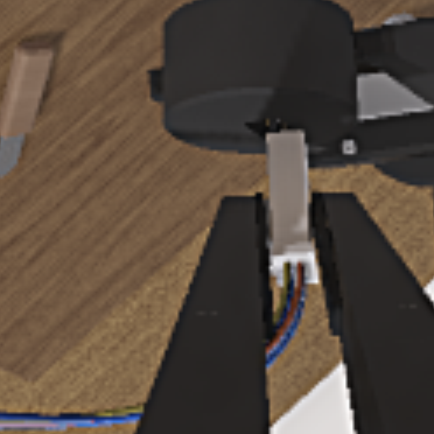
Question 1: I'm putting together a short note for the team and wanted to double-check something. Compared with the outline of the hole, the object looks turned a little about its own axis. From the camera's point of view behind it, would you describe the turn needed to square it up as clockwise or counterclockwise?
Counterclockwise
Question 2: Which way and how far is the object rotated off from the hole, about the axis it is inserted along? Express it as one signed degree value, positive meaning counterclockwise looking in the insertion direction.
-17°
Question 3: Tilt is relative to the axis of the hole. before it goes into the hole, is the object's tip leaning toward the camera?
no
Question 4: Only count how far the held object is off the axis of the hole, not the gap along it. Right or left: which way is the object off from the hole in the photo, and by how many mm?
Right, 3.1 mm
